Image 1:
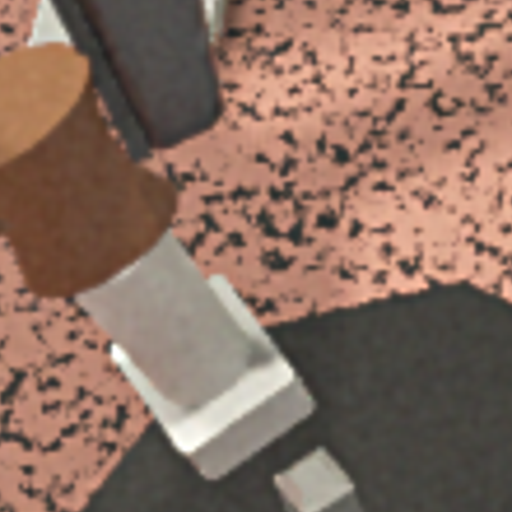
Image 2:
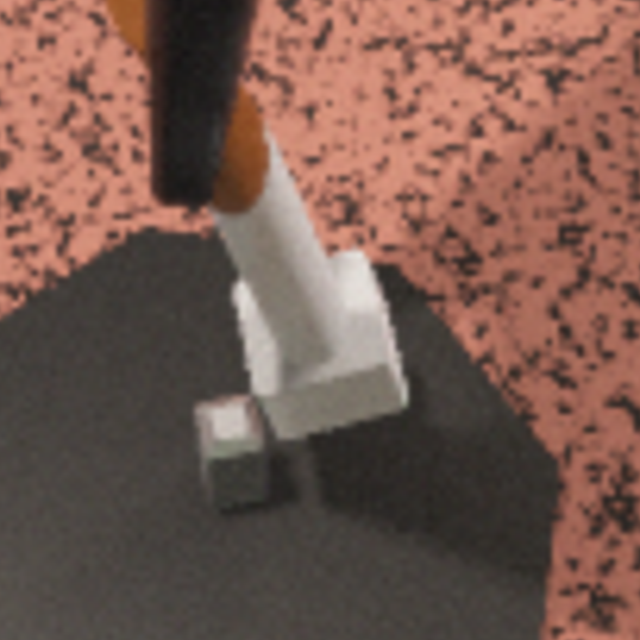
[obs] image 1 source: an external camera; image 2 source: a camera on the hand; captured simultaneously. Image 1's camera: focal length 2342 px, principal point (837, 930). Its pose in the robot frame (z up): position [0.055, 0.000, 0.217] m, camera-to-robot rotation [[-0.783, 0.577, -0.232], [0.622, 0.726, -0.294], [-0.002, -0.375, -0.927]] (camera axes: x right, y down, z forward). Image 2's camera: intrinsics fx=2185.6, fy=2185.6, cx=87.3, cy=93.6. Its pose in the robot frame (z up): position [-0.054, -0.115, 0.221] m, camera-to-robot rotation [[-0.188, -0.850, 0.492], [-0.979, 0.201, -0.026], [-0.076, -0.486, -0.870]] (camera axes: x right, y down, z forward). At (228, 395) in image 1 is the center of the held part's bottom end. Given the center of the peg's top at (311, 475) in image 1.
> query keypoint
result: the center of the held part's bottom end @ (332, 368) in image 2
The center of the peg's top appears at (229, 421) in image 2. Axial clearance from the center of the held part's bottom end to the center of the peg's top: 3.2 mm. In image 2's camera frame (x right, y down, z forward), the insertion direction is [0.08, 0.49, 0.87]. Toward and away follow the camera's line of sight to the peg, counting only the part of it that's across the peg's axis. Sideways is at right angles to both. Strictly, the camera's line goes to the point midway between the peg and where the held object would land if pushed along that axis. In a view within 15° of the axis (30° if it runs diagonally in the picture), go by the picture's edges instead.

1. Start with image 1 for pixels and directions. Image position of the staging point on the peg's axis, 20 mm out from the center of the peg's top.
(263, 348)
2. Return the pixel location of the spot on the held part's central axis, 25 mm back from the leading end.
(148, 296)
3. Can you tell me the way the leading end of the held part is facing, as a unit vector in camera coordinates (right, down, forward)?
[0.01, 0.11, 0.99]
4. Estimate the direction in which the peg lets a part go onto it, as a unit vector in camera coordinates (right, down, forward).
[0.00, 0.37, 0.93]
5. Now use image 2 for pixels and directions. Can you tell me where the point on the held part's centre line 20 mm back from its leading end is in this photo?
(279, 257)
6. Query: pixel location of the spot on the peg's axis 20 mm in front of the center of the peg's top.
(225, 338)
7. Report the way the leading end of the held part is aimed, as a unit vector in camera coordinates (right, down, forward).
[0.31, 0.58, 0.76]
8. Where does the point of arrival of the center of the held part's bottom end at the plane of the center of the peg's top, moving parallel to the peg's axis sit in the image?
(331, 381)
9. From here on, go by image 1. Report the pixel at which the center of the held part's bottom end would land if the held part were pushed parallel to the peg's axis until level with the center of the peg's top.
(236, 414)
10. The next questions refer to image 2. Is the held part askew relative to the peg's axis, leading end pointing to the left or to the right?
right
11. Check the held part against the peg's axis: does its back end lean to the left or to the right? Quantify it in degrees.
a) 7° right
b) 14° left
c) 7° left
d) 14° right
b
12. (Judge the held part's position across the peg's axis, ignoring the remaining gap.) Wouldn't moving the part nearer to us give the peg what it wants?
Yes
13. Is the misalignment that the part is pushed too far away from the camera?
Yes
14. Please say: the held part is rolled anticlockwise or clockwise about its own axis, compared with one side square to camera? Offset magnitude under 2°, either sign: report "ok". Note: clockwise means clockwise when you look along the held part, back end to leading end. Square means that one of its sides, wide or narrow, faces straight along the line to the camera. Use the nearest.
clockwise
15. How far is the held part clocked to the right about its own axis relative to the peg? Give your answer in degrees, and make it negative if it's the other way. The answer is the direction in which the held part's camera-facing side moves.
-2
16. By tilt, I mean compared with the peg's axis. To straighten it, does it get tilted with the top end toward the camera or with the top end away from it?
Top toward
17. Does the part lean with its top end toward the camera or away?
away
